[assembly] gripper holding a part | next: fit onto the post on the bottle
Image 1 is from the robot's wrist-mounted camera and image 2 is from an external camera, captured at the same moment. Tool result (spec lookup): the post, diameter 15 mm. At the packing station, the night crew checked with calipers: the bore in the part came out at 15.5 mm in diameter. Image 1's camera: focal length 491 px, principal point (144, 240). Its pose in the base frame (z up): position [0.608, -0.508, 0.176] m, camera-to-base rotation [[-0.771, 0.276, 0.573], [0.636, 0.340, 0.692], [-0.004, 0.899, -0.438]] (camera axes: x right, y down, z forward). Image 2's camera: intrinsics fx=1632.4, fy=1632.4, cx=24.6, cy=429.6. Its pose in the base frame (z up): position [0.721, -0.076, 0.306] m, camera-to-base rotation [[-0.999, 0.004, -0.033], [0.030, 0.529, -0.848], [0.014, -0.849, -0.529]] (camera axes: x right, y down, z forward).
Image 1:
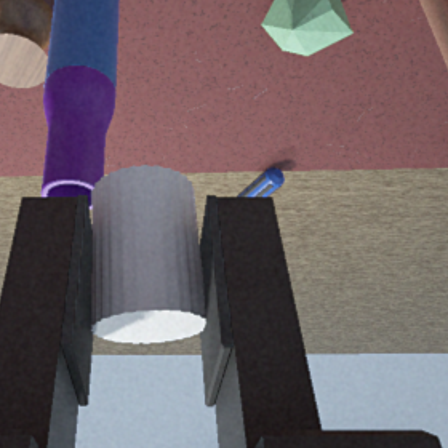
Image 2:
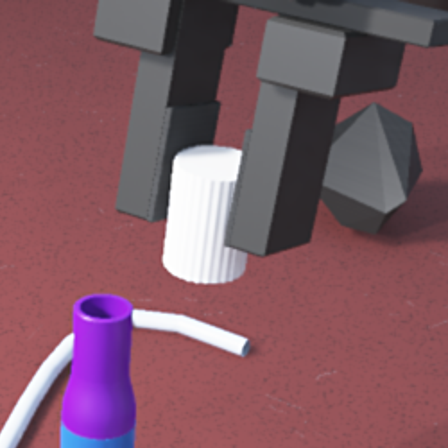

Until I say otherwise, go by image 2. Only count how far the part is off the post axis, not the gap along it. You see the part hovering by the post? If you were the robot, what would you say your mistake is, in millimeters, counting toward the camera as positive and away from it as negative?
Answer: -6 mm

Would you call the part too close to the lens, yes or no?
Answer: No

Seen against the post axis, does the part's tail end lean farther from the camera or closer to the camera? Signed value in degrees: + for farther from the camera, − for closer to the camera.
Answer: -1

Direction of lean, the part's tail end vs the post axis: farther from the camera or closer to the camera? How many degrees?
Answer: Closer, 1°

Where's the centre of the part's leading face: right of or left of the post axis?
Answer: Right

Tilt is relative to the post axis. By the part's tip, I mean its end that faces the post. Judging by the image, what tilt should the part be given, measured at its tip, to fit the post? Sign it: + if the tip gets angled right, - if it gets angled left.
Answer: 2°

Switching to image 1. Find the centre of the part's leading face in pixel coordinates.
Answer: (142, 194)

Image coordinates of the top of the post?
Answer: (72, 196)

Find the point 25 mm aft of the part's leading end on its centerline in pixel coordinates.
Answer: (148, 314)

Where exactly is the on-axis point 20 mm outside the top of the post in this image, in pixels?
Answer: (66, 273)

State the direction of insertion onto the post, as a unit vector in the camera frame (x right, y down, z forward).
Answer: [0.00, -0.90, 0.44]

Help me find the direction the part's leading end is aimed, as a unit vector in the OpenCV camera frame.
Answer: [-0.04, -0.90, 0.44]

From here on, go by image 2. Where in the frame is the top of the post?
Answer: (103, 307)

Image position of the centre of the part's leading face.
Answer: (204, 264)

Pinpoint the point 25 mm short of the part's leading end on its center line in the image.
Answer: (216, 172)

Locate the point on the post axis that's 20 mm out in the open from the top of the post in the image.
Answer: (106, 235)

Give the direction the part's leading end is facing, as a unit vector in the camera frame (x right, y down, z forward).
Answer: [-0.05, 0.83, 0.55]

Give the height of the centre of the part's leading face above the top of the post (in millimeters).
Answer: 10 mm

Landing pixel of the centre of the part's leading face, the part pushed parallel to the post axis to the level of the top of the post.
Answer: (201, 301)

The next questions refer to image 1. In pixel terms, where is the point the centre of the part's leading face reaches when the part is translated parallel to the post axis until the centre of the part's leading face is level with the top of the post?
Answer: (143, 151)

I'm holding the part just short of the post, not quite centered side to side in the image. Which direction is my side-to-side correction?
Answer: Leftward.

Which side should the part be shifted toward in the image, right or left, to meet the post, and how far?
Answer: Left, 15 mm
